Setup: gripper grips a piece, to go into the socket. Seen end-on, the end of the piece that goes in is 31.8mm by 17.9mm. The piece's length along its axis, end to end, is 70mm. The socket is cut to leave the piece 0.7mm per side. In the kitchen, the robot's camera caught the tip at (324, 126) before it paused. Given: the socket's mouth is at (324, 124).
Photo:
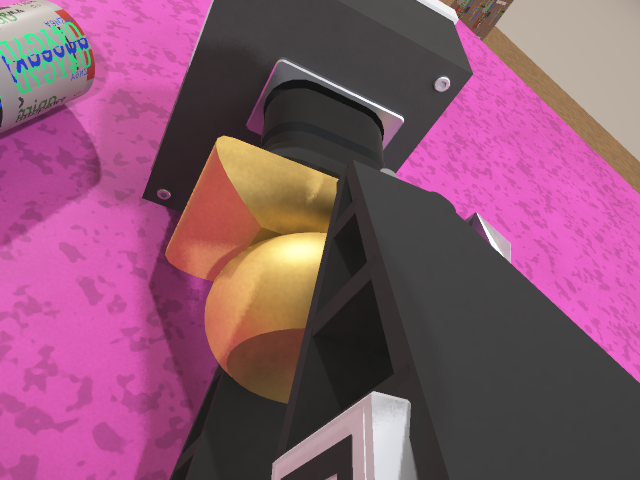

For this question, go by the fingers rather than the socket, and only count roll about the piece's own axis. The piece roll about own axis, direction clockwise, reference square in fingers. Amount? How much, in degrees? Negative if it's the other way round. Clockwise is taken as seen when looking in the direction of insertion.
0
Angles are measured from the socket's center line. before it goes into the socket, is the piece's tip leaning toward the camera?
yes
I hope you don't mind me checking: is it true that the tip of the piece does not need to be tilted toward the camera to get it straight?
Yes
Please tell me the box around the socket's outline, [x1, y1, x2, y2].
[263, 79, 384, 164]
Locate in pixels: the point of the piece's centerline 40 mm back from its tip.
(321, 244)
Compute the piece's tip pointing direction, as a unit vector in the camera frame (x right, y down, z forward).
[0.02, -0.76, 0.65]
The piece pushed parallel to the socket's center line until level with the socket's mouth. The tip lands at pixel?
(324, 124)
